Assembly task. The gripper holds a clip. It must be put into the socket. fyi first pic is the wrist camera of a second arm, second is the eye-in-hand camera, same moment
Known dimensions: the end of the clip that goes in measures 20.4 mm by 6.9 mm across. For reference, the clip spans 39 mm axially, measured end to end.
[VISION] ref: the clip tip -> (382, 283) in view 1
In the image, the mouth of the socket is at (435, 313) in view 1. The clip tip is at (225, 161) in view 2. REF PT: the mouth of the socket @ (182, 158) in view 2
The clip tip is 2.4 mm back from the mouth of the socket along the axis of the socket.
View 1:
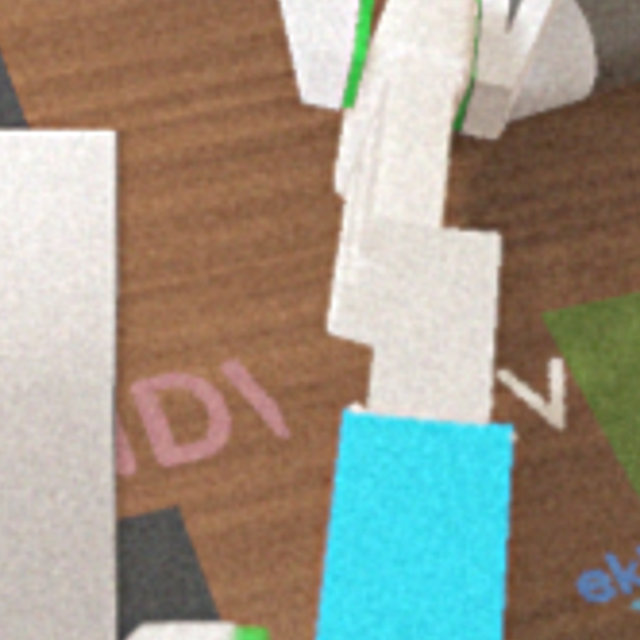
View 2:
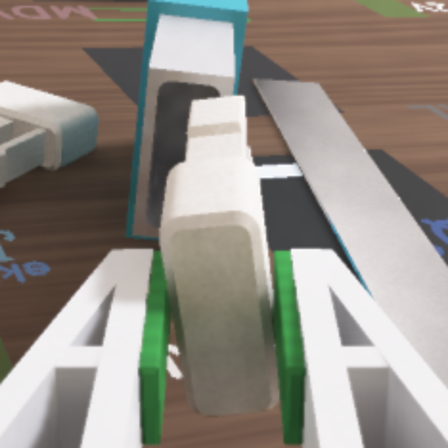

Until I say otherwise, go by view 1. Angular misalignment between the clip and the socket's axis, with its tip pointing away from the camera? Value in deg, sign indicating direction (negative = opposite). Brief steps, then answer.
Tip at (382, 283)
30 mm back along its center line: (404, 106)
If it were straight, that would be at (403, 97)
The difference has a component of 8.3 px farther from the camera
At about 6.68 px/mm, that's 8.3 / 6.68 = 1.2 mm
Its rear end leans asin(1.2 / 30) = 2° that way, so its tip points closer to the camera
Answer: -2

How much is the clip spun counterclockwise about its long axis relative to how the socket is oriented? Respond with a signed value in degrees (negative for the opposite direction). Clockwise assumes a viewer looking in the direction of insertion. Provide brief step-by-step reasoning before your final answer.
Across its tip, its midline runs from (351, 274) to (413, 292)
Matched to the socket, that would run from (349, 279) to (415, 286)
So it's rolled about 14° counterclockwise
Answer: 14

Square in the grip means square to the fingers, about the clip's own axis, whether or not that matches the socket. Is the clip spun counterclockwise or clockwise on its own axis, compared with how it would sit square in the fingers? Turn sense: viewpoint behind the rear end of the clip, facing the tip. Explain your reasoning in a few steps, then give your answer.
Across its tip, its midline runs from (351, 274) to (413, 292)
Square in the fingers, that would run from (350, 276) to (414, 289)
So it's rolled about 7° counterclockwise
Answer: Counterclockwise

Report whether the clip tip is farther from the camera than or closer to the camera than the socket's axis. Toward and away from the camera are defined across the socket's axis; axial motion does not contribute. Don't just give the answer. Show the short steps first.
View 1: tip at (382, 283), socket at (435, 313)
View 2: tip at (225, 161), socket at (182, 158)
Let g be the gap along the axis, d the offset away from view 1's camera, and s the offset to the right in view 1
s ≈ -5.9 mm
In view 1 it looks 2.7 mm out along the axis: 0.72 g - 0.7 d - 0.01 s = 2.7
In view 2 it looks -0.2 mm out along the axis: 0.38 g + 0.92 d - 0.01 s = -0.2
Solving: g = 2.4 mm, d = -1.3 mm
Answer: Closer
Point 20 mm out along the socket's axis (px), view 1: (446, 185)
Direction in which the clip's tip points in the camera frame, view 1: [-0.04, 0.73, -0.68]
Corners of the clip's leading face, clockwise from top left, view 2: (190, 100), (243, 95), (259, 218), (209, 223)
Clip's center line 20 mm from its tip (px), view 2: (224, 232)
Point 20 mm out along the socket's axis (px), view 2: (176, 222)
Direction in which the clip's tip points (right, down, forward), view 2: [0.01, -0.43, 0.90]
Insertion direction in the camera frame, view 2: [0.00, -0.39, 0.92]
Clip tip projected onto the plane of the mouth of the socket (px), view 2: (225, 154)
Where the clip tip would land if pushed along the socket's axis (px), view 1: (380, 299)
